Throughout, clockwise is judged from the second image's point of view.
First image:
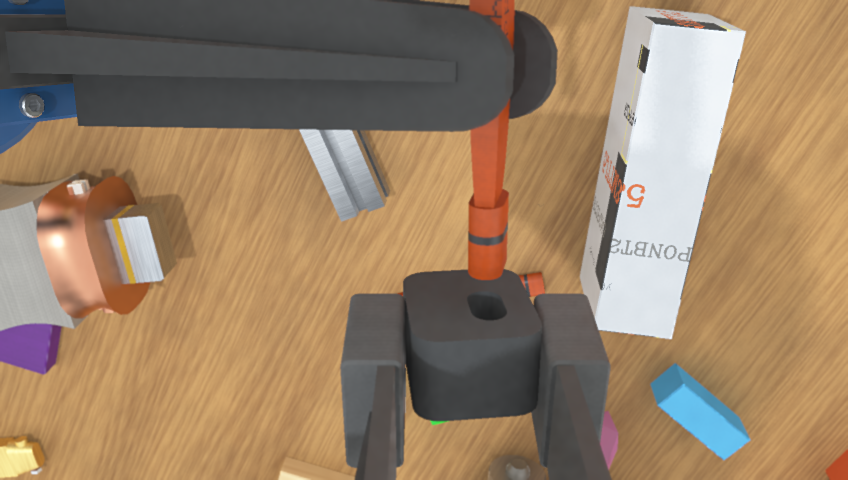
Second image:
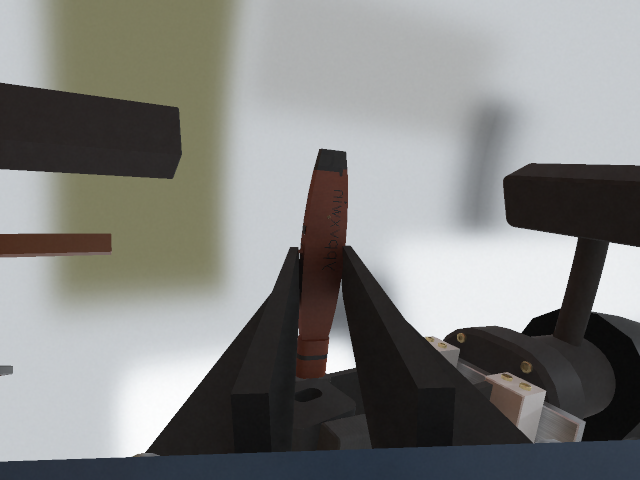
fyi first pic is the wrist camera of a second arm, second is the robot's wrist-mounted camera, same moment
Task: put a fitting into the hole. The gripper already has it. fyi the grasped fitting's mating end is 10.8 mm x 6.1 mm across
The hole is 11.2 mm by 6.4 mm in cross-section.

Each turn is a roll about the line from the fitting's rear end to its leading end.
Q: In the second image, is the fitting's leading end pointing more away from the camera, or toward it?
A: Away

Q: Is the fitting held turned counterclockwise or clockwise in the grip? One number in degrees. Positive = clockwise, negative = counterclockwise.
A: -17.4

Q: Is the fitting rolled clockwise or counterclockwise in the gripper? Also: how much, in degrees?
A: 17.4° counterclockwise
